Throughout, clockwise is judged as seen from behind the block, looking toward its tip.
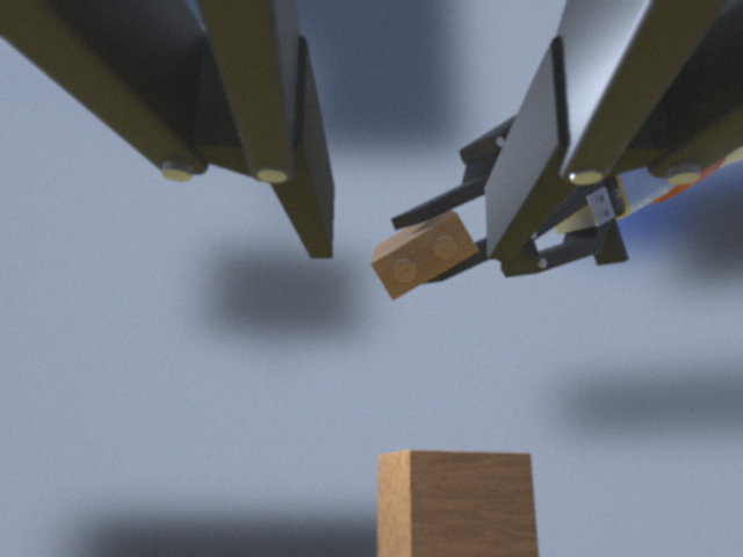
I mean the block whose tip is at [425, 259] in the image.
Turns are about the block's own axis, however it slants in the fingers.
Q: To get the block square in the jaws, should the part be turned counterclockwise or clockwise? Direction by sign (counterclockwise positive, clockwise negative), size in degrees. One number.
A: 9.7

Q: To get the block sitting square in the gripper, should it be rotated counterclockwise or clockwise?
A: counterclockwise
